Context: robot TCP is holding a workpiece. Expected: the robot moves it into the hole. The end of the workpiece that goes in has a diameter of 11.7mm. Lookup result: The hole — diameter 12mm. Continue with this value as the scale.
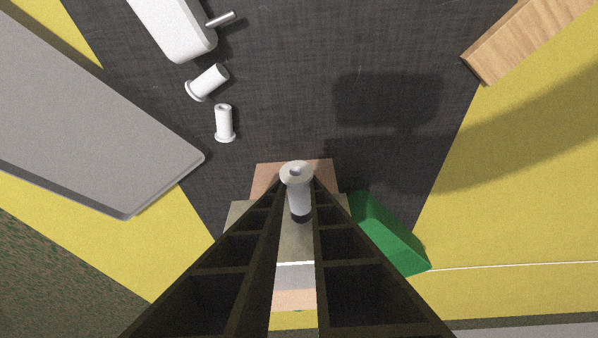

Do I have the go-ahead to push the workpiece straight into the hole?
Yes. It's lined up and straight, so guide it straight in.

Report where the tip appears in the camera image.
(301, 206)

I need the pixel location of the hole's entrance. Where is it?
(301, 213)

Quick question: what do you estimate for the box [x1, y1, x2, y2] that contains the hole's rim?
[291, 205, 312, 222]

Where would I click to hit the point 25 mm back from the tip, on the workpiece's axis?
(296, 173)

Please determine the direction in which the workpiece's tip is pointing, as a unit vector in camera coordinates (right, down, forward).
[0.07, 0.76, 0.65]

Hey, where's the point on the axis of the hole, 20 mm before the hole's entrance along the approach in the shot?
(298, 189)

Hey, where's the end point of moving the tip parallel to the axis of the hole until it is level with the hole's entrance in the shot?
(301, 213)

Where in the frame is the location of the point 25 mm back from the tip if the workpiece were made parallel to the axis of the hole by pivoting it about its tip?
(296, 173)

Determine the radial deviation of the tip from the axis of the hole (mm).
0 mm
